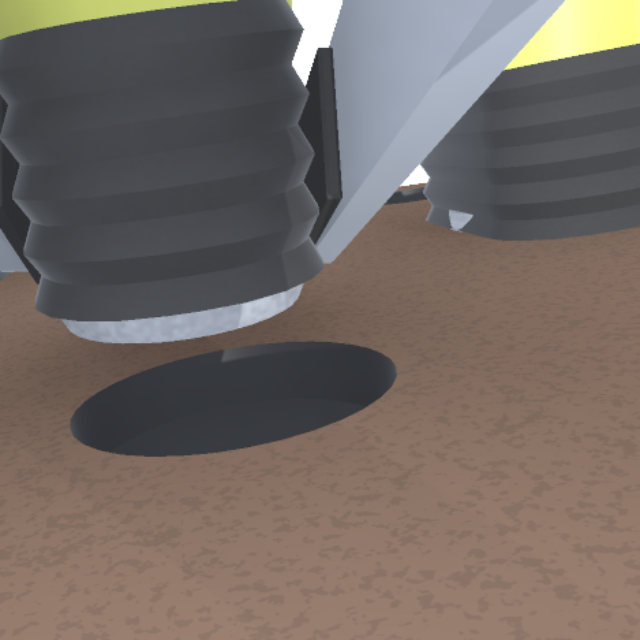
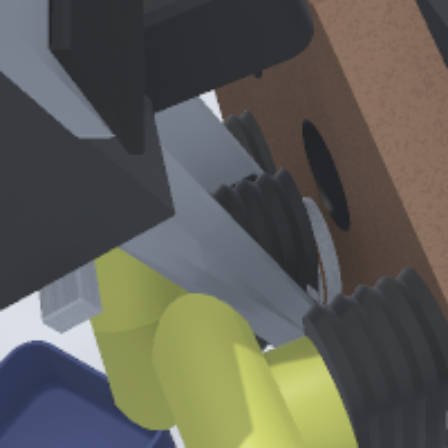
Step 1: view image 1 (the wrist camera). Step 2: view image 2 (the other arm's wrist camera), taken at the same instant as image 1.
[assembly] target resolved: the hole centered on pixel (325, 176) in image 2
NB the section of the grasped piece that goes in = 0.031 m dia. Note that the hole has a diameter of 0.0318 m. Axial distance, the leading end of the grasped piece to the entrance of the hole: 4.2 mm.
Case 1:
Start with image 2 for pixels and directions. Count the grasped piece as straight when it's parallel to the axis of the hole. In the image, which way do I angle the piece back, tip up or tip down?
Tip up
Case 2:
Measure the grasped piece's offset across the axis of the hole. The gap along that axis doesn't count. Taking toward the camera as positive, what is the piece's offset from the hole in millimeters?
-18.8 mm
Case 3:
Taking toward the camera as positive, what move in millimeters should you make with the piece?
18.8 mm
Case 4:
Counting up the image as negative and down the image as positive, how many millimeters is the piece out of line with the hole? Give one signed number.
+18.0 mm
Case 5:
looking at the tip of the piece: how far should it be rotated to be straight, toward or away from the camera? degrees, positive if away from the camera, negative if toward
-2°
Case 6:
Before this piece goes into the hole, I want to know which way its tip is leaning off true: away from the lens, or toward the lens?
Away from the lens
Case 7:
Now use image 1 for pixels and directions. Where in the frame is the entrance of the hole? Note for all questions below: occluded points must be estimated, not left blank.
(230, 389)
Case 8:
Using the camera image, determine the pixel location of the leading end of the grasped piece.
(183, 304)
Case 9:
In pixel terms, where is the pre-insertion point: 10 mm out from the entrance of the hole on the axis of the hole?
(212, 289)
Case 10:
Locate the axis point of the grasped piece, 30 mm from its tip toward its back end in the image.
(146, 53)
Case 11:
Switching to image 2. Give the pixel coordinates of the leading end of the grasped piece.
(322, 248)
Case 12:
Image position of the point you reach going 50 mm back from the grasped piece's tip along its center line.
(148, 300)
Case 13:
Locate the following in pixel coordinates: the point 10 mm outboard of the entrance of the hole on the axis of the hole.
(290, 189)
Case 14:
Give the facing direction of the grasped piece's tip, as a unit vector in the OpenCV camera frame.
[0.92, -0.28, 0.26]
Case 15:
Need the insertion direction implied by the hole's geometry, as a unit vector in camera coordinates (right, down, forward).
[0.91, -0.36, 0.22]
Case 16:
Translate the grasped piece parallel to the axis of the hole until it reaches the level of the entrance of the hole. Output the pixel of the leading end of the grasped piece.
(336, 243)
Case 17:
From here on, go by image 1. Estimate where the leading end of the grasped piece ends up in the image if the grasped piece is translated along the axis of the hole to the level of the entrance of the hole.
(189, 336)
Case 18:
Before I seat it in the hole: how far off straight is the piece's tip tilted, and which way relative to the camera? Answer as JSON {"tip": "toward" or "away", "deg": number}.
{"tip": "away", "deg": 4}
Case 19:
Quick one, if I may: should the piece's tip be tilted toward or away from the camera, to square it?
Toward
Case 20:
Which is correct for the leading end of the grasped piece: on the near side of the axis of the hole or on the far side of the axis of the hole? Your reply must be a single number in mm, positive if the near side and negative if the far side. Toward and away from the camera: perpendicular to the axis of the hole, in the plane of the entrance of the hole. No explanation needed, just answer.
-25.8
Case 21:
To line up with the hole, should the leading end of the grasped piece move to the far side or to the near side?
Near side
